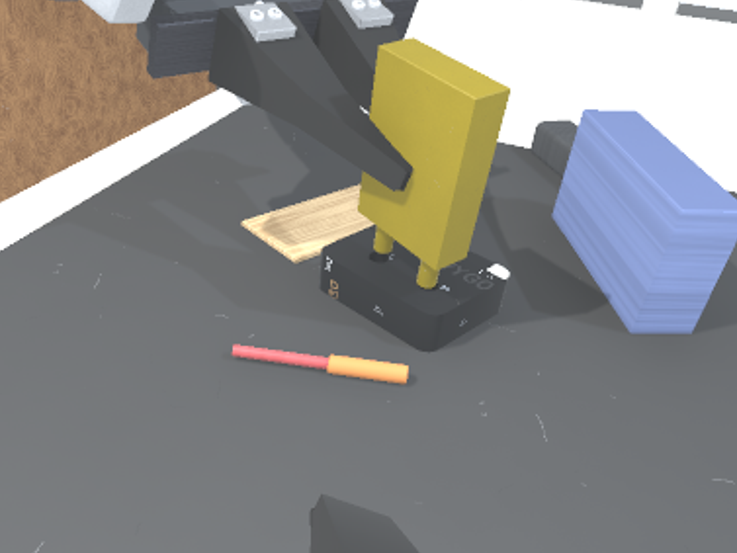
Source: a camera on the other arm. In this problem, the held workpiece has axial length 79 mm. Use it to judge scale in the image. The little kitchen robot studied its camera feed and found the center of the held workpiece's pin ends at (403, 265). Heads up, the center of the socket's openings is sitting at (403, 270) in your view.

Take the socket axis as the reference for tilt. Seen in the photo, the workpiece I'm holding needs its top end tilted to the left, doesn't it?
Yes
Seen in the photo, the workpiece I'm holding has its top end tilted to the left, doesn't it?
No
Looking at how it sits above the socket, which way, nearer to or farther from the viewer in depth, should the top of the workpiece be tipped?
Away from the viewer
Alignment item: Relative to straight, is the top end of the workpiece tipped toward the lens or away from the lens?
The top end is tipped 5° toward the lens.
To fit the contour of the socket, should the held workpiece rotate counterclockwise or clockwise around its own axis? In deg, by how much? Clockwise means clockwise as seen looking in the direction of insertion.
7° counterclockwise
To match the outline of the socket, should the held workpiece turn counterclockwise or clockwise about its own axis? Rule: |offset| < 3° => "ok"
Counterclockwise
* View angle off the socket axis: 60°
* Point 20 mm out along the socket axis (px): (410, 225)
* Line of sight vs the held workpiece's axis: 55°
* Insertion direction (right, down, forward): [-0.04, 0.75, 0.65]
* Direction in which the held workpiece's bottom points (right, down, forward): [-0.05, 0.69, 0.72]
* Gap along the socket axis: 2.5 mm
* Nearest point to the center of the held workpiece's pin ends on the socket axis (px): (403, 265)
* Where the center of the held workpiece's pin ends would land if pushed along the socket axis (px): (403, 271)
